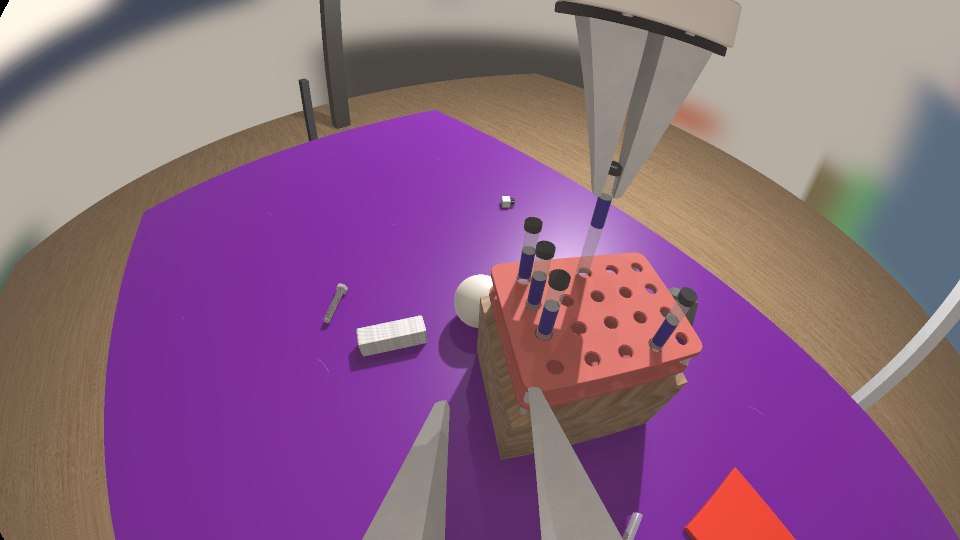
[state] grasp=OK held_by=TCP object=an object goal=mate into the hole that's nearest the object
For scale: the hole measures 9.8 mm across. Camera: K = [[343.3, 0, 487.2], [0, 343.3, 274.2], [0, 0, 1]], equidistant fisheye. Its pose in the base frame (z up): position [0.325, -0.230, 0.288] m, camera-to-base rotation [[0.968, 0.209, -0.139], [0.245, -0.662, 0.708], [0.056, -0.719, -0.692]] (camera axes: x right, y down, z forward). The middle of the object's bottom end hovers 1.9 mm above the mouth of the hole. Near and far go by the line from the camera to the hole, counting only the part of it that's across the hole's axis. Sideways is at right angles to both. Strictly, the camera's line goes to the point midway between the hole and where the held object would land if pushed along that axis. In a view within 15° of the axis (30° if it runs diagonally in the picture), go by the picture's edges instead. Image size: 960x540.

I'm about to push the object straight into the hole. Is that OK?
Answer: Not yet. Move the object 2.2 mm to the right and 3.5 mm further from the camera. Then push it straight in.
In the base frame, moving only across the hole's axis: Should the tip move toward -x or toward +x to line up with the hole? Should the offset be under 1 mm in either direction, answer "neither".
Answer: +x
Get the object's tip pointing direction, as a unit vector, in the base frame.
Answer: [0.00, 0.00, -1.00]
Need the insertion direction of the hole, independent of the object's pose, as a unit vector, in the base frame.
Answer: [0.00, 0.00, -1.00]
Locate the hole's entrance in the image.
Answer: (585, 272)
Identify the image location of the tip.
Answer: (582, 272)
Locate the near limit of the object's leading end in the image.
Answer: (580, 276)
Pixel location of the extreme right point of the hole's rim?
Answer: (591, 274)
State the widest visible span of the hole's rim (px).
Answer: 13 px
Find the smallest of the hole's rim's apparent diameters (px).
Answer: 8 px
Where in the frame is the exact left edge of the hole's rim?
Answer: (579, 270)
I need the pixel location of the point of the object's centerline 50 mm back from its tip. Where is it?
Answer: (599, 217)
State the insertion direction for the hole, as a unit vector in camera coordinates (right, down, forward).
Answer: [-0.06, 0.72, 0.69]
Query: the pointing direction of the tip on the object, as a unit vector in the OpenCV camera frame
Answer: [-0.06, 0.72, 0.69]
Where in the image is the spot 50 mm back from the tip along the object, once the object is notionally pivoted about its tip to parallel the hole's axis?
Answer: (599, 217)
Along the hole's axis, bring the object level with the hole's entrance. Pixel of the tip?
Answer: (581, 274)
